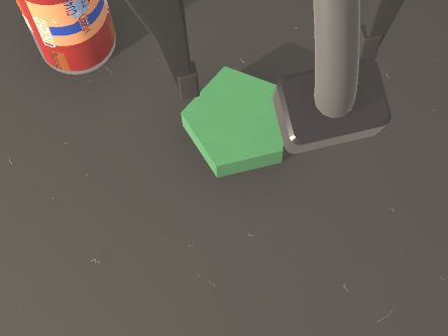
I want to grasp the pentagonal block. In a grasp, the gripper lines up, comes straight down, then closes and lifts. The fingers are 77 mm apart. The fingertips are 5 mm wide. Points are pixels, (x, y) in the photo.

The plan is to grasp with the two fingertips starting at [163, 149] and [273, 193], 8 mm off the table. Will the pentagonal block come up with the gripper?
No
